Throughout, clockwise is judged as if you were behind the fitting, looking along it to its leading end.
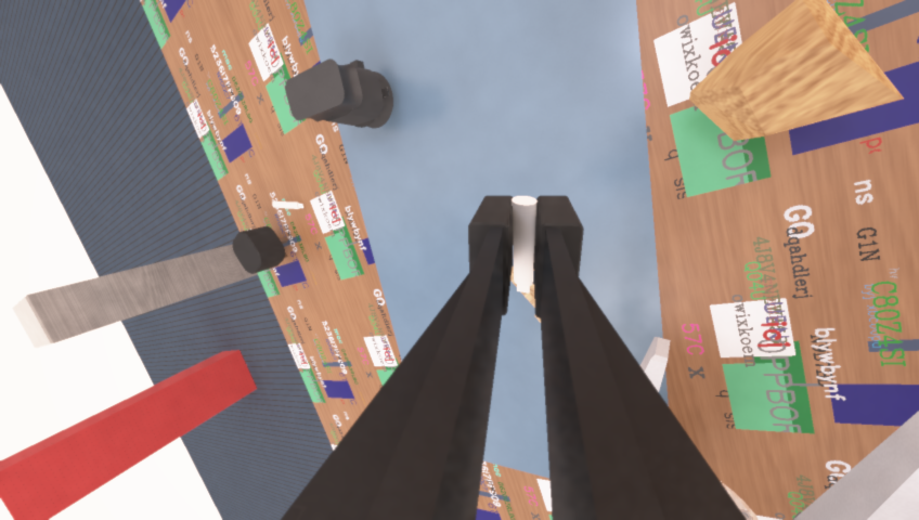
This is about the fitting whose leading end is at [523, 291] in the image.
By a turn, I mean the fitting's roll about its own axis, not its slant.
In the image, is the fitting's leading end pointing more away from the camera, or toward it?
away
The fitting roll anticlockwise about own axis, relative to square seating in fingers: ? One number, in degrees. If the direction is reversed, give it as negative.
-9
